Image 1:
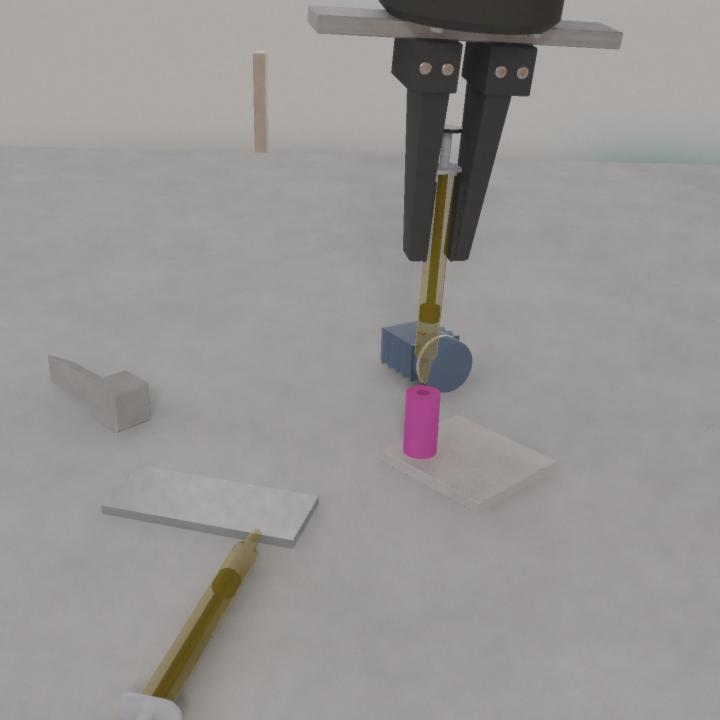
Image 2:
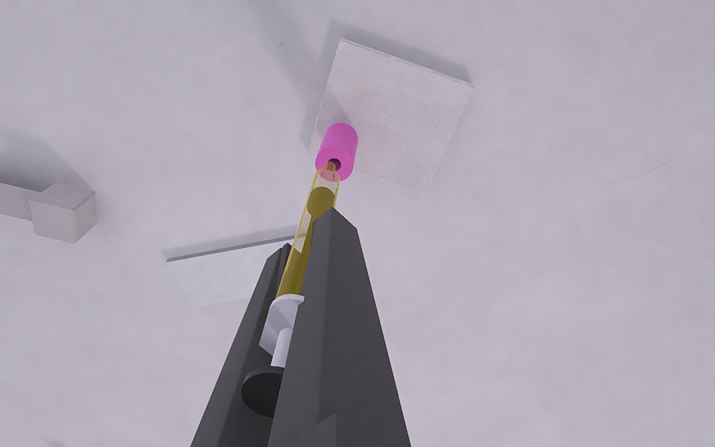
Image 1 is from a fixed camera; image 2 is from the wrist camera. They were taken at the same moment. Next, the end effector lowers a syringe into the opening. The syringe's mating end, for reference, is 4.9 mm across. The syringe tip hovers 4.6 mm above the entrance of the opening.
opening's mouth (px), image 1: (423, 392)
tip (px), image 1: (423, 381)
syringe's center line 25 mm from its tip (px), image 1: (428, 326)
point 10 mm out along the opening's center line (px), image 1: (424, 371)
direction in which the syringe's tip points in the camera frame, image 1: [-0.06, 0.92, 0.39]
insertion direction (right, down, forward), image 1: [-0.03, 0.92, 0.40]
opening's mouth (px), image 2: (334, 164)
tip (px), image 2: (330, 166)
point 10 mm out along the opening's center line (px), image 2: (331, 175)
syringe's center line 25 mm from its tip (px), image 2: (323, 195)
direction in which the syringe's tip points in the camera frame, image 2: [0.04, -0.48, 0.87]
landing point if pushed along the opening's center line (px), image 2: (331, 161)
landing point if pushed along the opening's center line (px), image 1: (422, 390)
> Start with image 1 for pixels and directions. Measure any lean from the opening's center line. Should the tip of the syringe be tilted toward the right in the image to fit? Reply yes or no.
yes
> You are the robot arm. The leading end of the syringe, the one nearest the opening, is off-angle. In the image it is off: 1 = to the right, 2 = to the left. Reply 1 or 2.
2
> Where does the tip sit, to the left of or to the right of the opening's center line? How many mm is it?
0.4 mm left
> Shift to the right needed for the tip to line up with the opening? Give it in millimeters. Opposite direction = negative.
+0.4
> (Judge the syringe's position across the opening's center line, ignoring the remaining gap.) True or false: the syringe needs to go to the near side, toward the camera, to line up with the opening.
True
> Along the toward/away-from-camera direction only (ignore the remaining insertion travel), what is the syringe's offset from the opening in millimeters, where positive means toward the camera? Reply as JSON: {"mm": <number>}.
{"mm": -1.5}
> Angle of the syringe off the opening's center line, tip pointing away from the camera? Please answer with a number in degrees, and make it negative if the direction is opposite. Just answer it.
-1
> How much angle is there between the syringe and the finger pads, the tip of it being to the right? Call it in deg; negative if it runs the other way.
0
